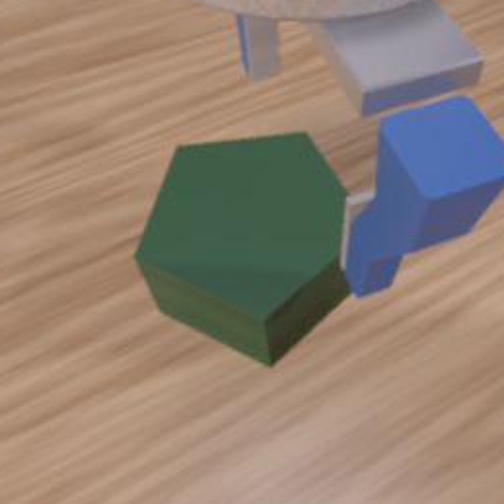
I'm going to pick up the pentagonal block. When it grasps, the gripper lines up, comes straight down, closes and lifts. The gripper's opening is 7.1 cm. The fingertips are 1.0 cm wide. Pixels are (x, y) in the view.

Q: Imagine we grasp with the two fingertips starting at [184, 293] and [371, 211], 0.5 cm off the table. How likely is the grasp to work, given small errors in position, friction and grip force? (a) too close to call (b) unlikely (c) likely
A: b
